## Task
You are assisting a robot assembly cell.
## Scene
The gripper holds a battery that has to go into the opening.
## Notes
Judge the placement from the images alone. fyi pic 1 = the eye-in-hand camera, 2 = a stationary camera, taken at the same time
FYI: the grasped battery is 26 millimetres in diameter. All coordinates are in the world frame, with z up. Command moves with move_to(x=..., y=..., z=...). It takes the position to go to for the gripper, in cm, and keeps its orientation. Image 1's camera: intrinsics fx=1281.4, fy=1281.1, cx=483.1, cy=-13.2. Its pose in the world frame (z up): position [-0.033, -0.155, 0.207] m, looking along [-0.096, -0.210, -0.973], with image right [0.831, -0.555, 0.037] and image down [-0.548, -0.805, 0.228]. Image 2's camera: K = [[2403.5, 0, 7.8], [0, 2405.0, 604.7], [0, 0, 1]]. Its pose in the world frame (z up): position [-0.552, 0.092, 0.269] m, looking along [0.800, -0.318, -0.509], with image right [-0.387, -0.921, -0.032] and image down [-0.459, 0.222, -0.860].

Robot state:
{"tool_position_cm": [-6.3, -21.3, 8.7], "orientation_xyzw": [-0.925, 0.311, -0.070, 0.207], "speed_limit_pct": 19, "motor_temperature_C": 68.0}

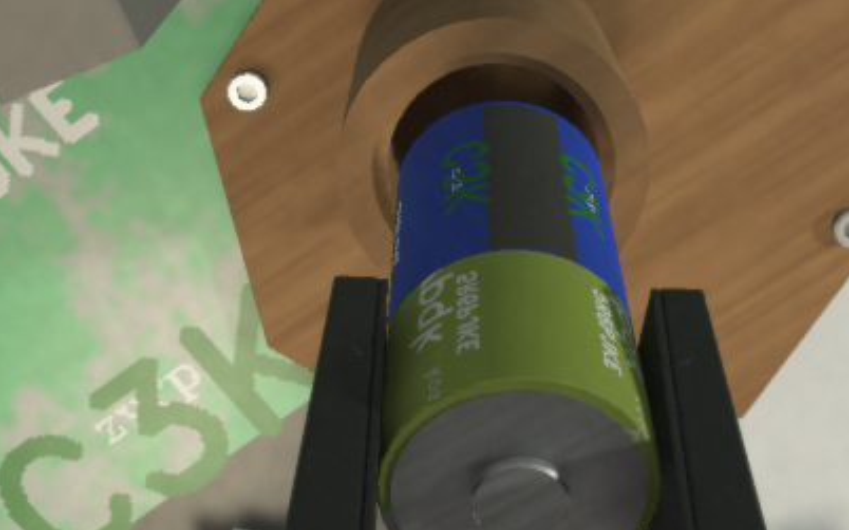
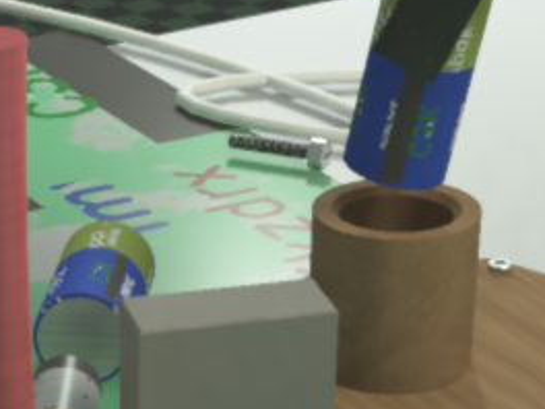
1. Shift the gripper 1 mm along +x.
move_to(x=-6.2, y=-21.3, z=8.7)
